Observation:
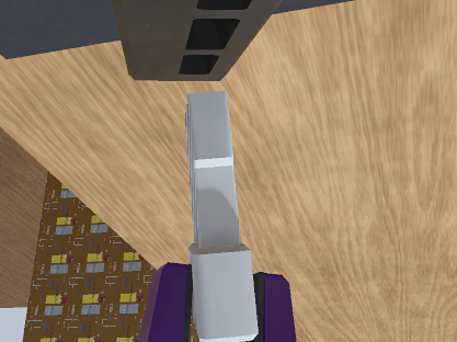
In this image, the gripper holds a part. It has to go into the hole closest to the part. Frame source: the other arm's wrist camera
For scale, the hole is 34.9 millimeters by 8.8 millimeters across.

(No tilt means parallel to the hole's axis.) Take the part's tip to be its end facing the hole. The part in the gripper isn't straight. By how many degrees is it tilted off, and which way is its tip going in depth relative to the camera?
3°, tip away from the camera
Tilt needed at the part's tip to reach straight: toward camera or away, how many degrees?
Toward, 3°
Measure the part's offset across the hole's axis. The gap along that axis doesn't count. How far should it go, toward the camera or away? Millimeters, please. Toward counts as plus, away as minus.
+13.9 mm
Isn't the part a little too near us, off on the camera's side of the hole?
No
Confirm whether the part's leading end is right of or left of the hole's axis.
Left
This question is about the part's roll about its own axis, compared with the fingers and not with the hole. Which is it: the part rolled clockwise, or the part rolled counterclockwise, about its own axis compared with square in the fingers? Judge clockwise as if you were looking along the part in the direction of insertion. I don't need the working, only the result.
Counterclockwise
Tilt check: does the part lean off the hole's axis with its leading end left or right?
Left
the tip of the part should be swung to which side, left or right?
right
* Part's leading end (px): (203, 103)
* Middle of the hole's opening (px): (210, 36)
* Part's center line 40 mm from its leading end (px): (220, 299)
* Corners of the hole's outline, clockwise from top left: (193, 18), (241, 18), (223, 50), (184, 49)
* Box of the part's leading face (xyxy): [184, 90, 227, 114]
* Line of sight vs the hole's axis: 79°
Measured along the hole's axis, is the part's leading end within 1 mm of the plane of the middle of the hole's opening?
No
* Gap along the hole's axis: 12.6 mm
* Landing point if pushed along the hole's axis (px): (203, 47)
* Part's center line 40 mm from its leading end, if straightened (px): (205, 298)
